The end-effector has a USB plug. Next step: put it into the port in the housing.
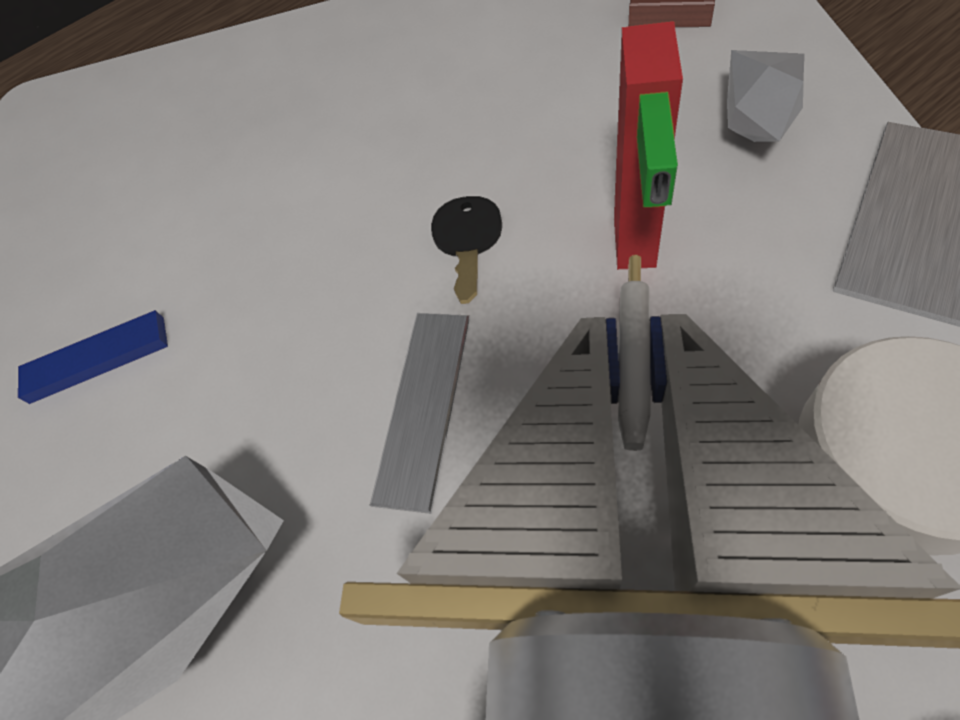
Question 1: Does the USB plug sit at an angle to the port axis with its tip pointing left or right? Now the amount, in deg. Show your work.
Tip at (634, 264)
30 mm back along its center line: (634, 390)
If it were straight, that would be at (644, 383)
The difference has a component of 11.4 px left
At about 5.05 px/mm, that's 11.4 / 5.05 = 2.3 mm
Its rear end leans asin(2.3 / 30) = 4° that way, so its tip points right
So: 4° right
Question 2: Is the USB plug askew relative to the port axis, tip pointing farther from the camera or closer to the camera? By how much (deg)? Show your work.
Tip at (634, 264)
30 mm back along its center line: (634, 390)
If it were straight, that would be at (644, 383)
The difference has a component of 7.3 px farther from the camera
At about 2.2 px/mm, that's 7.3 / 2.2 = 3.3 mm
Its rear end leans asin(3.3 / 30) = 6° that way, so its tip points closer to the camera
So: 6° closer
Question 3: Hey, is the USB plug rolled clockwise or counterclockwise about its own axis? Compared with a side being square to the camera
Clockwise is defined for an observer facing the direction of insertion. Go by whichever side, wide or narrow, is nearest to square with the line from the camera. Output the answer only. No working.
Clockwise
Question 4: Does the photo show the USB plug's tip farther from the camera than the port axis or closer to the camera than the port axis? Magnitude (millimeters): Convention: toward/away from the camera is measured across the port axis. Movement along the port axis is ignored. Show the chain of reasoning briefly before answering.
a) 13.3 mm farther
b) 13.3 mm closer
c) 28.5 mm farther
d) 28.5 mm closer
Tip at (634, 264), port at (660, 188)
Gap along the axis ≈ 8.8 mm
Pushed straight in, it lands at (631, 233)
Its miss has a component of 40.7 px farther from the camera
Scale that way ≈ 3.07 px/mm
Offset = 40.7 / 3.07 = 13.3 mm
So: a
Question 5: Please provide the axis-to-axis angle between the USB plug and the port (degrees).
8
